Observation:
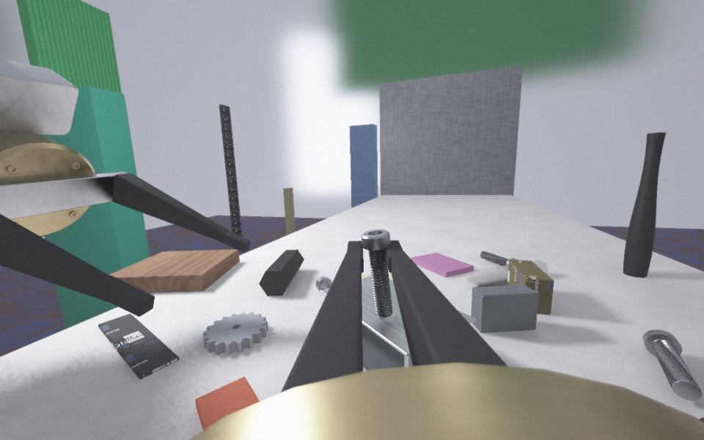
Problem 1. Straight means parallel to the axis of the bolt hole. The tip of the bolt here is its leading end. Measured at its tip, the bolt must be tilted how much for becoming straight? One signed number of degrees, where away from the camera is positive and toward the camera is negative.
-4°
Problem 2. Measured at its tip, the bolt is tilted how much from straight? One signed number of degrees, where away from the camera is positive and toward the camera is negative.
+4°
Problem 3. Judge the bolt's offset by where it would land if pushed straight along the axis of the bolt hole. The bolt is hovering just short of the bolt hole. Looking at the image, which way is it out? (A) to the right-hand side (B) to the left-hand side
B
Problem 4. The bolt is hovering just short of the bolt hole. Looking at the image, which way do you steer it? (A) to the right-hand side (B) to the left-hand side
A
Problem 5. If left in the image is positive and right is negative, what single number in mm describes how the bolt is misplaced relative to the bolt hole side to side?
+2.1 mm
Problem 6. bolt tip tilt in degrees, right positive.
5
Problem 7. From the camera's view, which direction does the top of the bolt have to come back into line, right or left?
Right
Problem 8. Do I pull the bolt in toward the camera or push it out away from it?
Push it out away from the camera, 3.4 mm.
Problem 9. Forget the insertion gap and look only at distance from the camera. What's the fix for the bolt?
Move it away from the camera.
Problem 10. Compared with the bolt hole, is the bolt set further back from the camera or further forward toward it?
Further forward
